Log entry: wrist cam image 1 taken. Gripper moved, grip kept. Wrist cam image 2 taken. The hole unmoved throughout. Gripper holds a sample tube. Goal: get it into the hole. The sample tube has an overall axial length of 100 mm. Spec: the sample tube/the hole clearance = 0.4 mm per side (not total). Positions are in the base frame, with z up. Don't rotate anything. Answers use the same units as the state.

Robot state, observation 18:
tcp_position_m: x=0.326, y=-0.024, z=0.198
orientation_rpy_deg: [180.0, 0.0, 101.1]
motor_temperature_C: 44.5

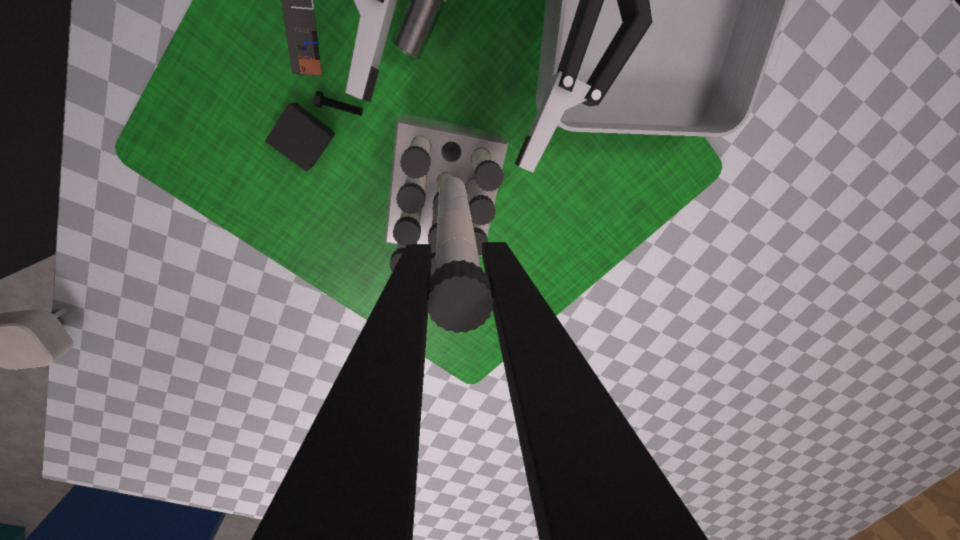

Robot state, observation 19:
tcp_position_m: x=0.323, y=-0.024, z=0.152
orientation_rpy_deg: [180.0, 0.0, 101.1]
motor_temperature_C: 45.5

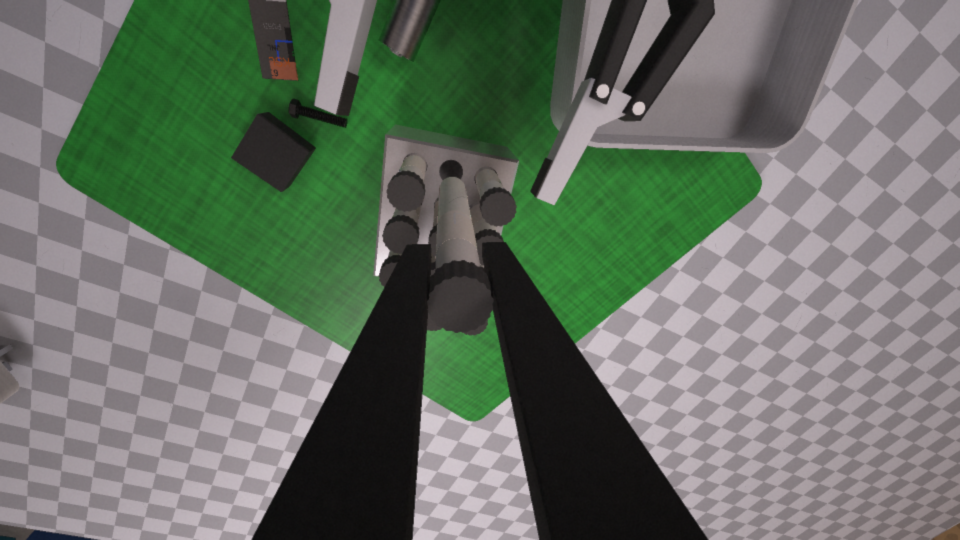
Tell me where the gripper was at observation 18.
x=0.326, y=-0.024, z=0.198
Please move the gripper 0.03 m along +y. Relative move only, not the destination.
x=0.000, y=0.030, z=0.000
